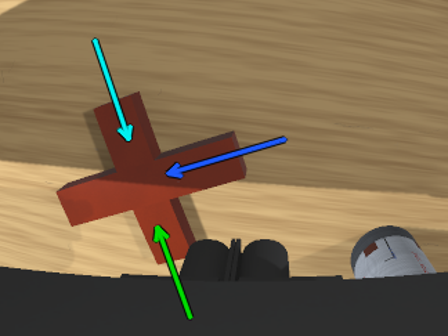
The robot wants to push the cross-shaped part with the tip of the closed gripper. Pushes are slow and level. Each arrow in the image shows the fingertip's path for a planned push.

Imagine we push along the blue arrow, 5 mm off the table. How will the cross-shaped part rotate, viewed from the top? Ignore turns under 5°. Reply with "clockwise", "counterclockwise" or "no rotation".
no rotation
